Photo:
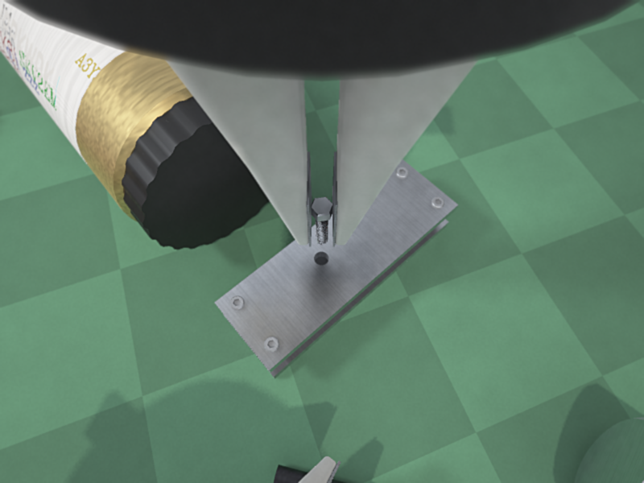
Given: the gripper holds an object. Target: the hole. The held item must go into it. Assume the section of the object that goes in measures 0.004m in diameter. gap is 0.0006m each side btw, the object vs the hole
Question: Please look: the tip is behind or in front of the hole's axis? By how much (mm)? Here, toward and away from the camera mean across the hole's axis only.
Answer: Behind, 3.3 mm

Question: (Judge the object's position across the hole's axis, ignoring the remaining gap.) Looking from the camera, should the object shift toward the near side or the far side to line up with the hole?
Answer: Near side

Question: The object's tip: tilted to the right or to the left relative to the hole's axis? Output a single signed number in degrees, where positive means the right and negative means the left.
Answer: 0

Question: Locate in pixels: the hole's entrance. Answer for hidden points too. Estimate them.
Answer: x=321, y=258

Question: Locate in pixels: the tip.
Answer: x=322, y=240

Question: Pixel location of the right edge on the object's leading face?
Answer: x=327, y=240

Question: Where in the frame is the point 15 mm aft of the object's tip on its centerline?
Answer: x=322, y=217

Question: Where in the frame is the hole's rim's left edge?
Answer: x=313, y=258

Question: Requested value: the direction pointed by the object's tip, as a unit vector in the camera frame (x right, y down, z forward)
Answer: [0.00, 0.45, 0.89]

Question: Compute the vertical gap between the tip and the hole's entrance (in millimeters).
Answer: 7.7 mm

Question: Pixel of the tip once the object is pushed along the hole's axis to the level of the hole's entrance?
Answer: x=322, y=249

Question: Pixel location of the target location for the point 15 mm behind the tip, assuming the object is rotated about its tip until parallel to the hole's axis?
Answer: x=322, y=217
